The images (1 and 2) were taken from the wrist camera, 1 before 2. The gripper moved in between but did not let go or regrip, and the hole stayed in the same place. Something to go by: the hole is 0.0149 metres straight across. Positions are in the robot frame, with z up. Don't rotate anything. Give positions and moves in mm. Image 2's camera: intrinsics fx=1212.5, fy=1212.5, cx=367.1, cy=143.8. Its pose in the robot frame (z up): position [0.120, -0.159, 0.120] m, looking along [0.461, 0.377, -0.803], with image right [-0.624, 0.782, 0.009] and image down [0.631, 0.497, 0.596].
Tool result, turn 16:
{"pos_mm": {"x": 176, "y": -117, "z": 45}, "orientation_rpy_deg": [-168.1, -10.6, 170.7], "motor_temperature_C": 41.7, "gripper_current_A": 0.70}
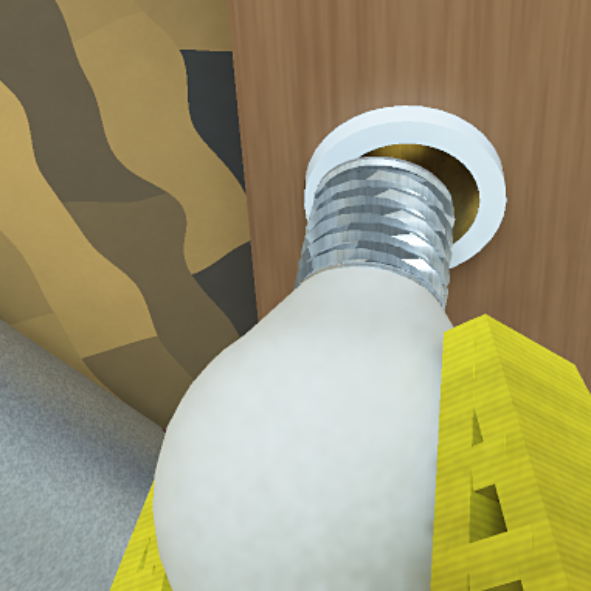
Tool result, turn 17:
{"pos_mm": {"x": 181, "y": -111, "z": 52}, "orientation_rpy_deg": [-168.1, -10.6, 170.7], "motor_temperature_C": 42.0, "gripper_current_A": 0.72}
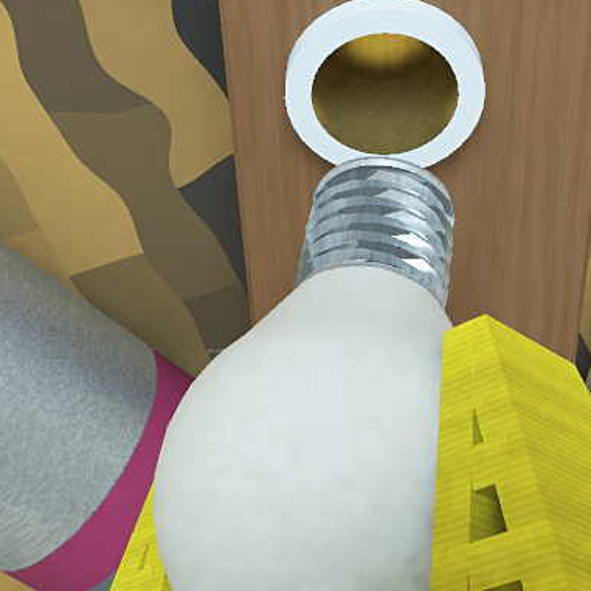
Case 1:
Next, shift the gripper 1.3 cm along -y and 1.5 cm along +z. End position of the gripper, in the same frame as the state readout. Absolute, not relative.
{"x": 181, "y": -124, "z": 67}
